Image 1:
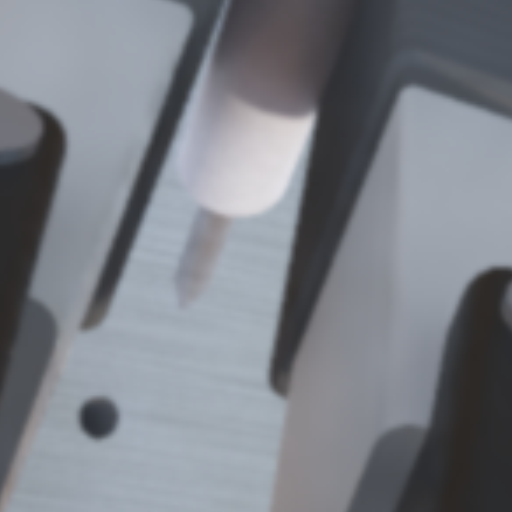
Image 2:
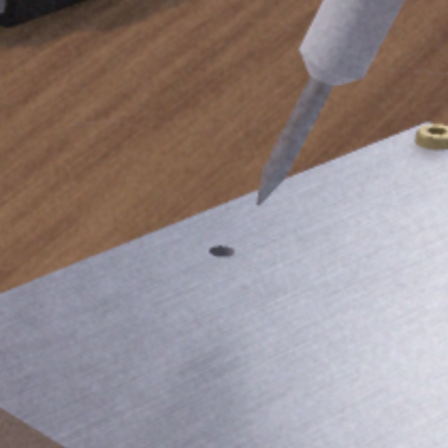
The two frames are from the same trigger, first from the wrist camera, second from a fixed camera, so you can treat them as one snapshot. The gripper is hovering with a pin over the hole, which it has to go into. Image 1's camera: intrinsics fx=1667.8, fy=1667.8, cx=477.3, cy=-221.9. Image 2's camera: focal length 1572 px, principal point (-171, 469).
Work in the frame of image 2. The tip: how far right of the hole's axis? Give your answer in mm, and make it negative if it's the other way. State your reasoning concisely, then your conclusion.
Tip at (257, 205), hole at (221, 251)
Gap along the axis ≈ 9.6 mm
Pushed straight in, it lands at (249, 274)
Its miss has a component of 30.1 px right
Scale that way ≈ 8.01 px/mm
Offset = 30.1 / 8.01 = 3.8 mm
So: 3.8

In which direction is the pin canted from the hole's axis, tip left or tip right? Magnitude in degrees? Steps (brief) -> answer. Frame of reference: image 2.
Tip at (257, 205)
20 mm back along its center line: (334, 57)
If it were straight, that would be at (276, 46)
The difference has a component of 59.0 px right
At about 8.94 px/mm, that's 59.0 / 8.94 = 6.6 mm
Its tail end leans asin(6.6 / 20) = 19° that way, so its tip points left
So: 19 deg left

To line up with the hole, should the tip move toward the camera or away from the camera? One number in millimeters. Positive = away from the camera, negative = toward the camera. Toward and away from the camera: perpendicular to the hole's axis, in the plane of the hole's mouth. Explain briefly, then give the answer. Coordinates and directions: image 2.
Image 2: tip at (257, 205), hole at (221, 251)
Image 1: tip at (182, 308), hole at (98, 417)
Let g be the gap along the axis, d the offset away from image 2's camera, and s the offset to the right in image 2
s ≈ 3.8 mm
In image 2 it looks 5.9 mm out along the axis: 0.9 g + 0.44 d = 5.9
In image 1 it looks 9.1 mm out along the axis: 0.38 g - 0.92 d - 0.04 s = 9.1
Solving: g = 9.5 mm, d = -6.1 mm
So: 6.1

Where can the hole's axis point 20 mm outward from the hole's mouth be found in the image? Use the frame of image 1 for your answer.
(197, 360)

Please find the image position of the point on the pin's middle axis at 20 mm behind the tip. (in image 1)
(234, 163)

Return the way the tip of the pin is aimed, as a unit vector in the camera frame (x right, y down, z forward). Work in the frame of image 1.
[-0.30, 0.72, 0.63]

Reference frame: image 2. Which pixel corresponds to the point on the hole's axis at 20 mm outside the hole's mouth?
(237, 104)

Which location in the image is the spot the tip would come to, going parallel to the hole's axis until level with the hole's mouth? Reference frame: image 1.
(137, 337)
